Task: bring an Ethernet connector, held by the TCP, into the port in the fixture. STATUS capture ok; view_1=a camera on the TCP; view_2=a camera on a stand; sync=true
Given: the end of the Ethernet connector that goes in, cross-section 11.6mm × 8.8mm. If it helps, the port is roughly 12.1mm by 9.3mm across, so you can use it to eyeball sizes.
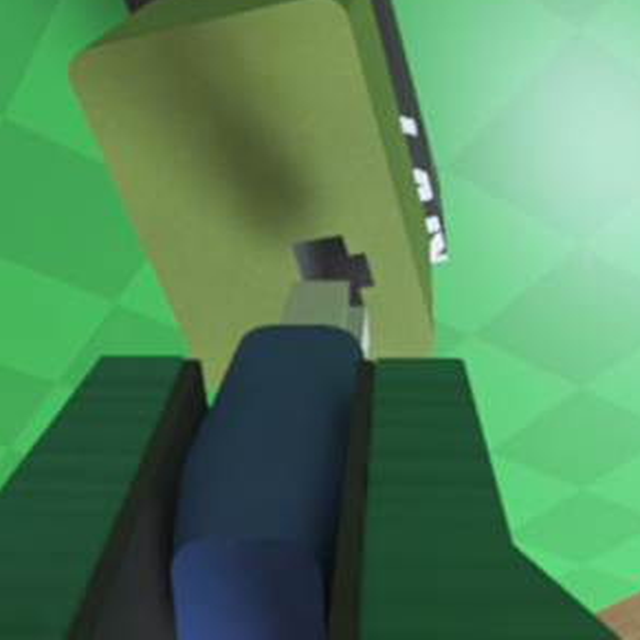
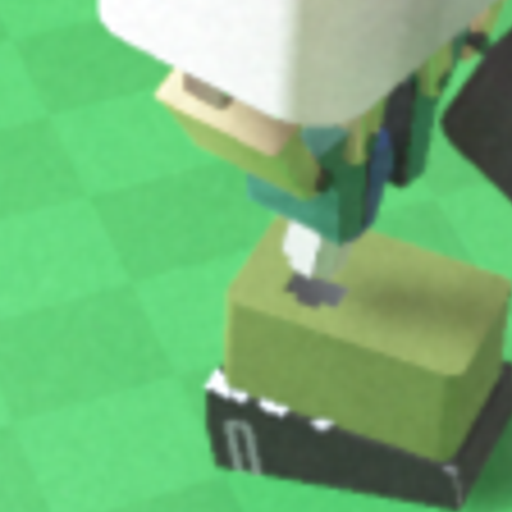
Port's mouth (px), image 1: (328, 276)
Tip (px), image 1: (322, 324)
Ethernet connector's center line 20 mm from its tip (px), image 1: (295, 438)
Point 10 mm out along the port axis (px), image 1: (318, 328)
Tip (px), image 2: (314, 258)
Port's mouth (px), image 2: (315, 289)
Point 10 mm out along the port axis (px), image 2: (318, 253)
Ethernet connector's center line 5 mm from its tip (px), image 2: (319, 242)
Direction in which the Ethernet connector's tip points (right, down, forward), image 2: [-0.32, 0.54, 0.78]
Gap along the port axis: 8.3 mm
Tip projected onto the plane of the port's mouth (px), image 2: (312, 288)
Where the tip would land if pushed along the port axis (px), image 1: (330, 281)

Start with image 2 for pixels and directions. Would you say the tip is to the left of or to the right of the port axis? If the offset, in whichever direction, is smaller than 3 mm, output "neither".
neither

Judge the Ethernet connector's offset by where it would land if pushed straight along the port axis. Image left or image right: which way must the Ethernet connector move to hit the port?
Image right

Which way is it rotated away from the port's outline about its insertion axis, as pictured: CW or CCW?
CW

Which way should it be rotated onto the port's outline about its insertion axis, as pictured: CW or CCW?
CCW

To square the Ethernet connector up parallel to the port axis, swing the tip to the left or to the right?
Right

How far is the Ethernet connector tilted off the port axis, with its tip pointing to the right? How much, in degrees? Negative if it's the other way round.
-8

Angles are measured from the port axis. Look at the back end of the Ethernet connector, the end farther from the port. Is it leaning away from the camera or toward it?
Toward it

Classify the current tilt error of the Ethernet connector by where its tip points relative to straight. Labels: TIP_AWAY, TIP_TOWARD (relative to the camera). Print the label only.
TIP_AWAY

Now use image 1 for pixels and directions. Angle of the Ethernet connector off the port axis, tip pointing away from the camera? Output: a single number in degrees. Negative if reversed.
+10

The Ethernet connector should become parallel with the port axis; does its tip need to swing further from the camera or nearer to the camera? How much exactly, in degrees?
Nearer, 10 deg
